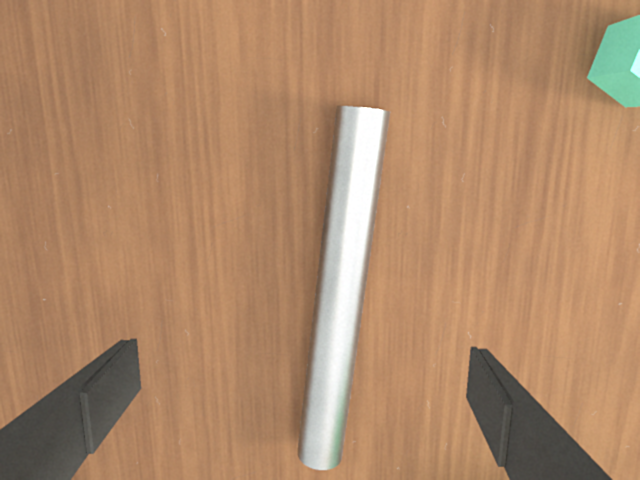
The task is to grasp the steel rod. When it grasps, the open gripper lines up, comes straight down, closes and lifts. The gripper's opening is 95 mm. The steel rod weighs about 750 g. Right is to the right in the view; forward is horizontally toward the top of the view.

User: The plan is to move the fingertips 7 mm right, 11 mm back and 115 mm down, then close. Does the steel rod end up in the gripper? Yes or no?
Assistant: Yes
